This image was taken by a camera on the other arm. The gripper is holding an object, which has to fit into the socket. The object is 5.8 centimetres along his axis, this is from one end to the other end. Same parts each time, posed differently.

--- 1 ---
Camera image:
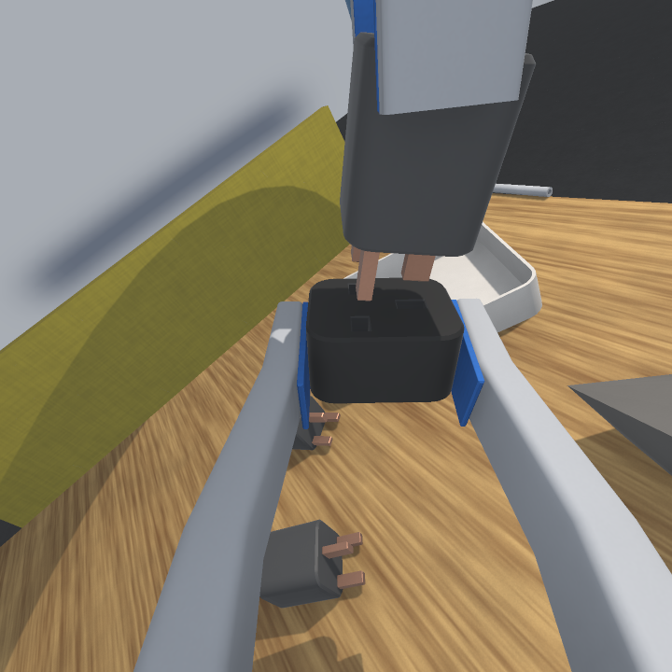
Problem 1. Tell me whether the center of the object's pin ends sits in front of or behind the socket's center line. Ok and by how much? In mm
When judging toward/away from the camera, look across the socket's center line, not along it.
behind, 0.3 mm
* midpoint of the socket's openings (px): (388, 304)

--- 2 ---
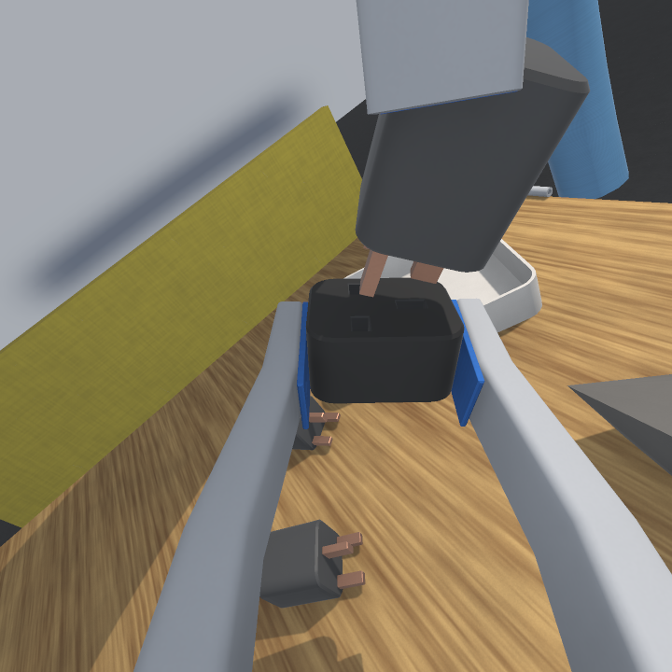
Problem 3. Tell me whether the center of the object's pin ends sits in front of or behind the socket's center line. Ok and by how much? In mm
in front, 0.7 mm
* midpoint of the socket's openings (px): (388, 304)

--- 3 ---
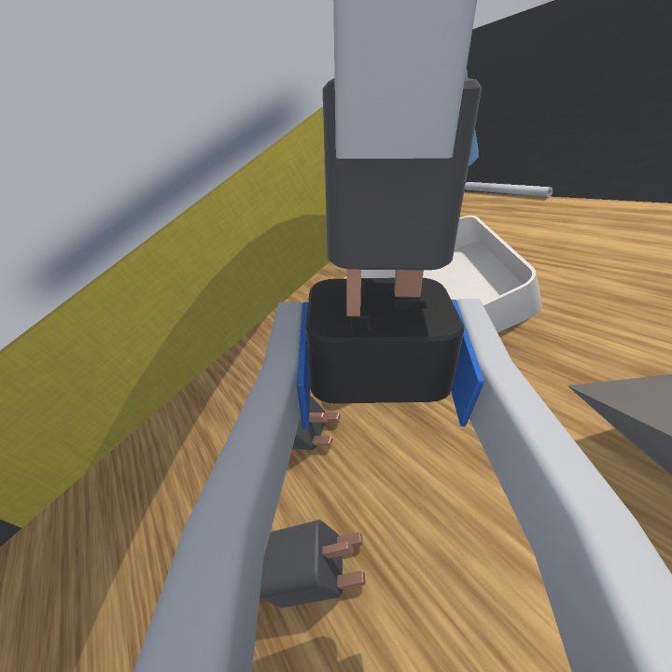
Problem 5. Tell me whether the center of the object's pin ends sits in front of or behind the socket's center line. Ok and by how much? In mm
behind, 1.8 mm
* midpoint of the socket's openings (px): (388, 304)
